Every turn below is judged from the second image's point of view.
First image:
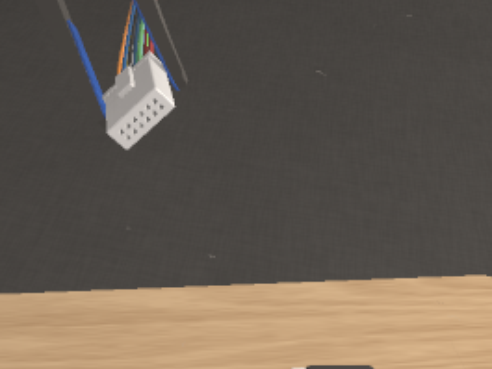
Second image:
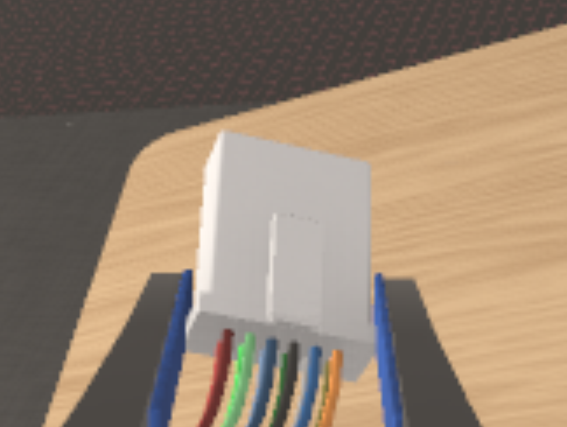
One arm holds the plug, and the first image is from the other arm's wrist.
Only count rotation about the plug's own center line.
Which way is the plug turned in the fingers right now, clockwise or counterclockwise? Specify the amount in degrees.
Clockwise, 16.6°
